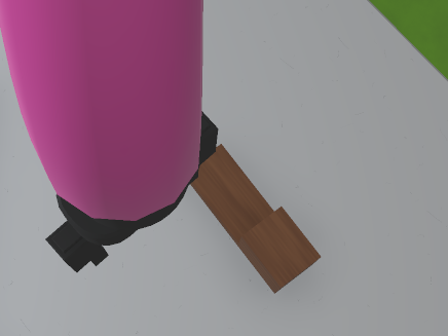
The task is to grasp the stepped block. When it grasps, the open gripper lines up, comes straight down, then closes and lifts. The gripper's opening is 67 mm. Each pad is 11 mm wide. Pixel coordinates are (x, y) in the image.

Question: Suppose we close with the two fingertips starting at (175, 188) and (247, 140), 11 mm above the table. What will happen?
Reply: It's held firmly, and lifts cleanly.
